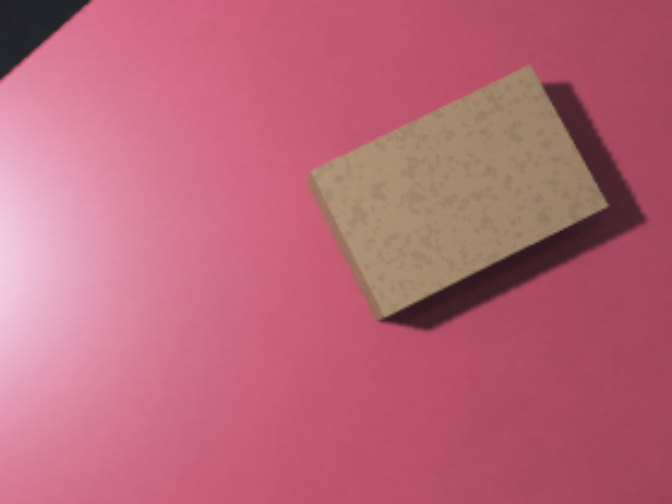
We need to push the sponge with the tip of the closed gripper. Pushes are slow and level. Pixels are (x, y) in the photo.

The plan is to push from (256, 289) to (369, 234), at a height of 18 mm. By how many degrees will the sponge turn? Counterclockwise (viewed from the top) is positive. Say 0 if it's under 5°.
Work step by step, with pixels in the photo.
In the photo, it goes mostly right.
The center of mass is at (451, 194).
The push's line passes through the center of mass.
Pushing right, through the center of mass, slides it with almost no turn.
Answer: 0
